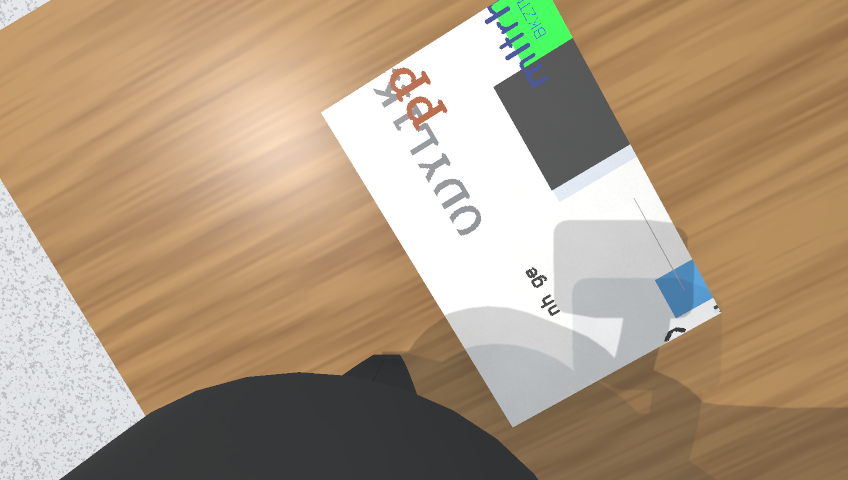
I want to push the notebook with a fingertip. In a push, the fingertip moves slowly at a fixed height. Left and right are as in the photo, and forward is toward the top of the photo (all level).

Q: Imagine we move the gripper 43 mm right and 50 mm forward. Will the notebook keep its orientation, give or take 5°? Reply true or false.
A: true

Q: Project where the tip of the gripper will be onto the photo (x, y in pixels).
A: [499, 236]
